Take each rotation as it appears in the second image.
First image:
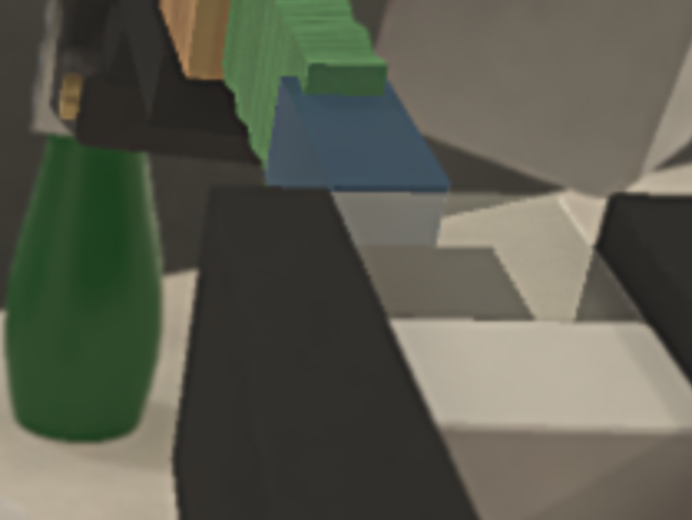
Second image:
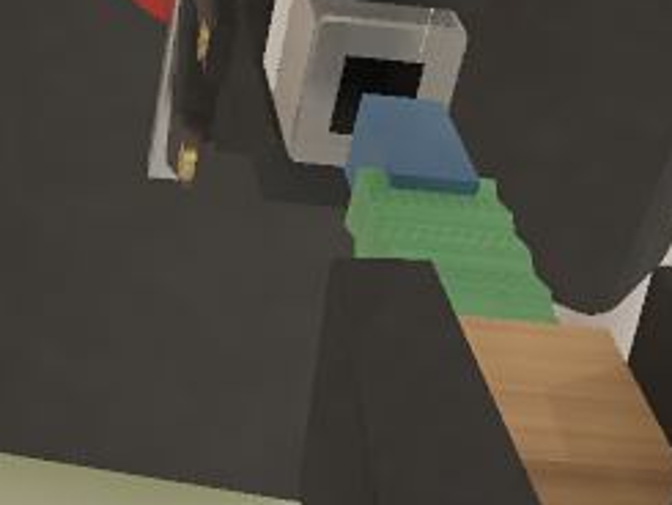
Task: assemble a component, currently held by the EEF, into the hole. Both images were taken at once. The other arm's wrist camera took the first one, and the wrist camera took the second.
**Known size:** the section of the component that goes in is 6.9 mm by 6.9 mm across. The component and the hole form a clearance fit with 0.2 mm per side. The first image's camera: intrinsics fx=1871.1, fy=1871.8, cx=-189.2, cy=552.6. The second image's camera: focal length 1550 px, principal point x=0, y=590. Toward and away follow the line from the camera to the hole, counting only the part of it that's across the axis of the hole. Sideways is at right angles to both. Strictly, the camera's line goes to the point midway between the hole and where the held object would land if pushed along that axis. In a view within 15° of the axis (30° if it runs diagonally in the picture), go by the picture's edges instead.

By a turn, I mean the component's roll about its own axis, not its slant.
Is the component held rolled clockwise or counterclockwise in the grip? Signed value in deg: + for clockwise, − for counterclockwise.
4
